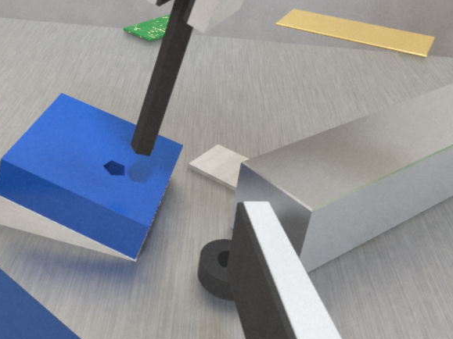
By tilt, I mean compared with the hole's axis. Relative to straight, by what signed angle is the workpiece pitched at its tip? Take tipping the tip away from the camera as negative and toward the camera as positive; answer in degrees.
+2°

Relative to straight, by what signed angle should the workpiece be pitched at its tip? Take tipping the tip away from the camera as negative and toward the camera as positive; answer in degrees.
-2°

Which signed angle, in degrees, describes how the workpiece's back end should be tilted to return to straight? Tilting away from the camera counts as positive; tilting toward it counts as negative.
-2°

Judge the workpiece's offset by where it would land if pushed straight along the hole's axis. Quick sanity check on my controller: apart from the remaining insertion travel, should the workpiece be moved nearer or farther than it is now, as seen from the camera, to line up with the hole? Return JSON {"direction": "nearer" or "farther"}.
{"direction": "farther"}

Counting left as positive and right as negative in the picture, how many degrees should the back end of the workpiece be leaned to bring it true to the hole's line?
-3°

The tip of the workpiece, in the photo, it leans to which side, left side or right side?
right

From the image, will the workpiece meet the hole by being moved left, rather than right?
Yes

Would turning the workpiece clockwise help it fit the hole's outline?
No.

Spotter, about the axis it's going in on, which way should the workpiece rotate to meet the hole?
Counterclockwise
